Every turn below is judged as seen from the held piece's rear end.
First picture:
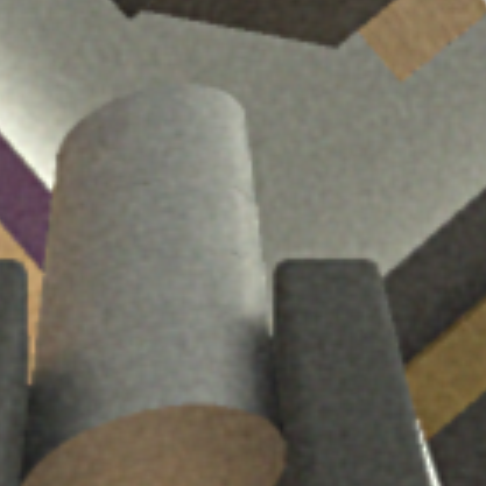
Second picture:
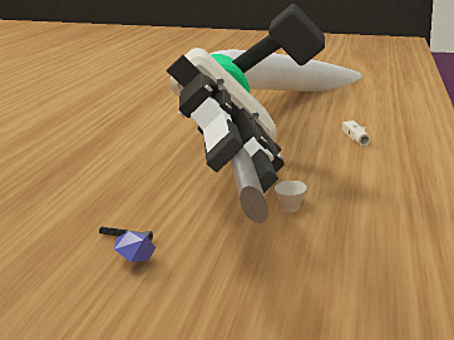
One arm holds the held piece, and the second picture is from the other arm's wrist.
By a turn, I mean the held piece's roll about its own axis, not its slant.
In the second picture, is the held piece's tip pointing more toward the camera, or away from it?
toward

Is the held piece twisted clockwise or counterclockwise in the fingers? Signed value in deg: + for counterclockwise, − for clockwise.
19

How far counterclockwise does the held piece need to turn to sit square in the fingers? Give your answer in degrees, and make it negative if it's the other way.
-19
